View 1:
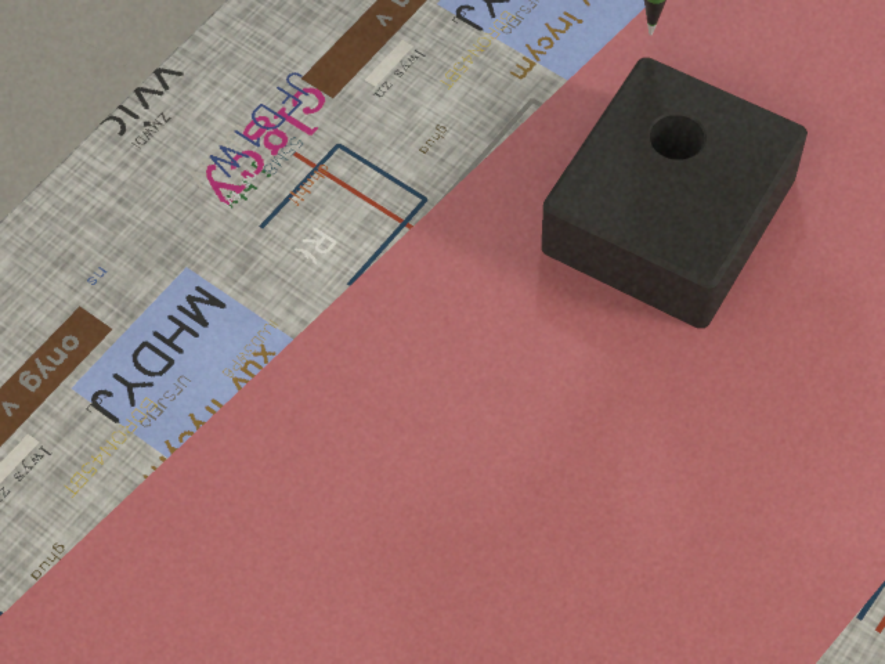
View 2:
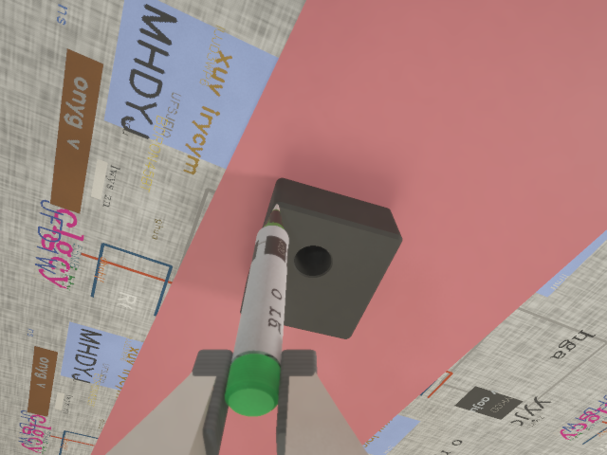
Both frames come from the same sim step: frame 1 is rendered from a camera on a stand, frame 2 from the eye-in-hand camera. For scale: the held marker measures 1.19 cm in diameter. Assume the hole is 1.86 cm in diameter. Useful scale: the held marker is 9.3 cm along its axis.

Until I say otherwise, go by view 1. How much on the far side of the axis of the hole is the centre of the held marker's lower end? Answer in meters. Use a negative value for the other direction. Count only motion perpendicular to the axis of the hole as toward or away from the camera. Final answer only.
+0.036
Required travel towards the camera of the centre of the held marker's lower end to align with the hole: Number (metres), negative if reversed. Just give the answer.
+0.036
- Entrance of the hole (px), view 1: (677, 136)
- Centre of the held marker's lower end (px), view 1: (650, 34)
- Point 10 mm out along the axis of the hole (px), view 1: (679, 118)
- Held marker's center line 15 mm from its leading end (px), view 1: (654, 6)
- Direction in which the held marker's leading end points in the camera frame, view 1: [0.02, 0.49, 0.87]
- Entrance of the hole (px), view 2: (312, 261)
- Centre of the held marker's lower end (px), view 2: (277, 205)
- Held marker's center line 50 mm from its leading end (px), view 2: (267, 279)
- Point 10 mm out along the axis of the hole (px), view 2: (313, 274)
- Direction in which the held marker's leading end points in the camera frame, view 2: [0.00, -0.51, 0.86]
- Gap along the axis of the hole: 0.007 m
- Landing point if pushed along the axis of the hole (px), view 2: (278, 197)
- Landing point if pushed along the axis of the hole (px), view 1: (649, 47)
